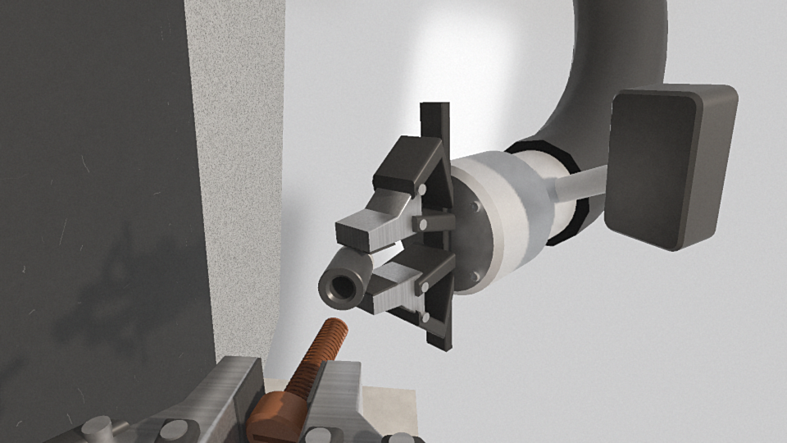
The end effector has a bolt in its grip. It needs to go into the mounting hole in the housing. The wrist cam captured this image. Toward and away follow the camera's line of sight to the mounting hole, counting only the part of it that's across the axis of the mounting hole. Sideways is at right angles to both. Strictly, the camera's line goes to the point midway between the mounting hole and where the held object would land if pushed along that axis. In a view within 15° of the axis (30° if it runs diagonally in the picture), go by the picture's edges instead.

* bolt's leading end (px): (336, 327)
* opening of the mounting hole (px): (340, 289)
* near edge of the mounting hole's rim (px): (345, 279)
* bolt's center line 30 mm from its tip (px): (293, 406)
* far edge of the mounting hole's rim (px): (336, 299)
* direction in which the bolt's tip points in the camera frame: [0.22, -0.43, 0.87]
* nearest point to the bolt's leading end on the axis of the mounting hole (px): (322, 327)
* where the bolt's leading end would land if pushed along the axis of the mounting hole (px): (352, 289)
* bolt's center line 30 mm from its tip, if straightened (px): (309, 389)

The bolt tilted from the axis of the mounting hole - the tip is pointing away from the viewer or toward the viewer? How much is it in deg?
toward, 14 degrees

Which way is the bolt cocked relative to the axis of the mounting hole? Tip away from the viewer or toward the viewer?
toward

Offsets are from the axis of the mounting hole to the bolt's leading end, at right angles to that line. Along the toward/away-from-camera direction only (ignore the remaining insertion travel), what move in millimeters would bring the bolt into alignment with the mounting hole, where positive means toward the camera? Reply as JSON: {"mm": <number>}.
{"mm": -1.9}

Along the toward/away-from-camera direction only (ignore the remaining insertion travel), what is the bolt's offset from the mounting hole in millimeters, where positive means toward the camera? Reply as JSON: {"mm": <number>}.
{"mm": 1.9}

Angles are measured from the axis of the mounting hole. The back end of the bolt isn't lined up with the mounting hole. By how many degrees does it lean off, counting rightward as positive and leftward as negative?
-3°

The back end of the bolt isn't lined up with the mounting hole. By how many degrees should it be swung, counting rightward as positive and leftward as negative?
+3°

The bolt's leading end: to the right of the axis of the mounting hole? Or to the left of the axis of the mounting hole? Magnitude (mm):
right, 3.9 mm

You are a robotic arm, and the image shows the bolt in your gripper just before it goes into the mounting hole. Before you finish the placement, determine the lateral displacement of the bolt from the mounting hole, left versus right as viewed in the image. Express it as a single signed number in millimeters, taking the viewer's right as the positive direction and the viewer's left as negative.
+3.9 mm
